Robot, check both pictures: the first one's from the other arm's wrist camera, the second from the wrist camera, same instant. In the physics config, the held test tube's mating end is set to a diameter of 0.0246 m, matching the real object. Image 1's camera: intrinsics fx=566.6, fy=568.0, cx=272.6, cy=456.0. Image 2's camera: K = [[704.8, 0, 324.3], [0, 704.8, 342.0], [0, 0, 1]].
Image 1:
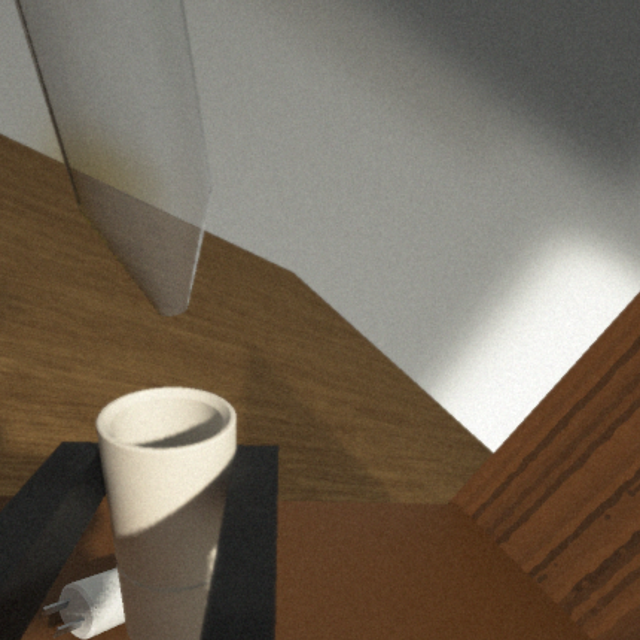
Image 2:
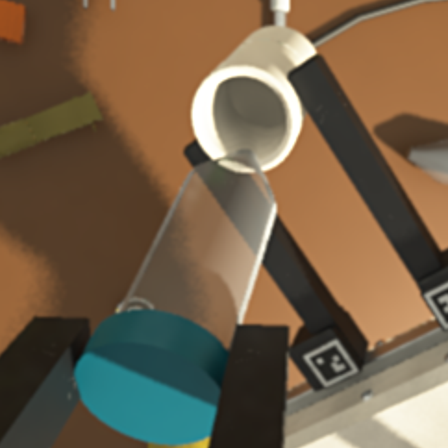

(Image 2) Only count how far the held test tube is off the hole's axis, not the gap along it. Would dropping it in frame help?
No
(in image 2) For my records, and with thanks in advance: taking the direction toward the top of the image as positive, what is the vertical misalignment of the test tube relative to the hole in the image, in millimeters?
-2.2 mm
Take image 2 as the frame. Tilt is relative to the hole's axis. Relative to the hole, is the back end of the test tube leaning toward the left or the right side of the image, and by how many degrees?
Toward the left side, 2 degrees
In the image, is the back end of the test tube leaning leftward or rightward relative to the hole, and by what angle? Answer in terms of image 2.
Leftward, 2°
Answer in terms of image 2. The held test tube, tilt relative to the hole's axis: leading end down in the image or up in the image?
Up
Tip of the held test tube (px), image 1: [172, 309]
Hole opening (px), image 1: [167, 415]
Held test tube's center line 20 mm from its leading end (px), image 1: [149, 208]
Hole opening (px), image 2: [243, 121]
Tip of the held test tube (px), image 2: [246, 158]
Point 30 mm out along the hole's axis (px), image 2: [222, 152]
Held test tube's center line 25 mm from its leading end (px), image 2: [226, 208]
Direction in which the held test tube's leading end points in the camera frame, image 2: [0.13, -0.70, 0.70]
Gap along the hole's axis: 27.7 mm
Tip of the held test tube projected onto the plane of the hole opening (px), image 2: [263, 129]
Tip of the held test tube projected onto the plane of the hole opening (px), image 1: [179, 426]
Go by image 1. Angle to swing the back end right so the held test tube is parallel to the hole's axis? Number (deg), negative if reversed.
+9
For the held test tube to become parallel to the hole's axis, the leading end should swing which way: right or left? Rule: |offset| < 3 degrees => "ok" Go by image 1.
Left
